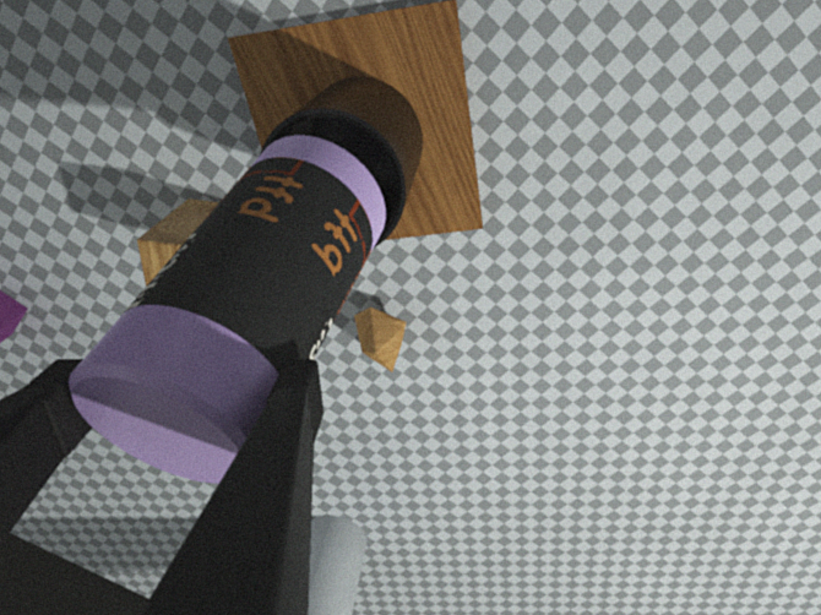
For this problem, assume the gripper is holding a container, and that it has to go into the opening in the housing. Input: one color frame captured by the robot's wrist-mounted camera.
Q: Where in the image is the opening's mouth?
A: (331, 187)
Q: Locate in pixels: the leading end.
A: (323, 195)
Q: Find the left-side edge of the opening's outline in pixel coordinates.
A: (267, 186)
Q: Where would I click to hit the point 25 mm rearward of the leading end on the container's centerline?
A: (291, 242)
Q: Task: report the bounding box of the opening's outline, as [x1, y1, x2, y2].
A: [266, 118, 396, 248]
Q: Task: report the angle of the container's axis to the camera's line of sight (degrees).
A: 43
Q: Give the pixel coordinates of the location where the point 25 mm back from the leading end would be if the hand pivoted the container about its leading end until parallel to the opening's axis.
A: (303, 223)
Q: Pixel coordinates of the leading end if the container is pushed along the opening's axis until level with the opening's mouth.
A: (331, 184)
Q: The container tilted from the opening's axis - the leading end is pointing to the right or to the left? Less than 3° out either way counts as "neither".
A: right
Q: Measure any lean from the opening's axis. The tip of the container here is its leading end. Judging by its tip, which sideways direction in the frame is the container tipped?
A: Right
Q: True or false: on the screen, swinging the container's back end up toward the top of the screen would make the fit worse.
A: False
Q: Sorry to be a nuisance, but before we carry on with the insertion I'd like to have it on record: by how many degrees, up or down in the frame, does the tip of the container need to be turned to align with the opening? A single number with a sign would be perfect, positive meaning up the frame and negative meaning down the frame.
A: -15°
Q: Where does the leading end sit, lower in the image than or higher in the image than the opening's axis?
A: higher
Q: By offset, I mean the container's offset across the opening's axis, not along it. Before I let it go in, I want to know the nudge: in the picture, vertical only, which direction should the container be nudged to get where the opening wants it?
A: Down
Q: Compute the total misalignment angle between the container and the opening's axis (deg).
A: 19
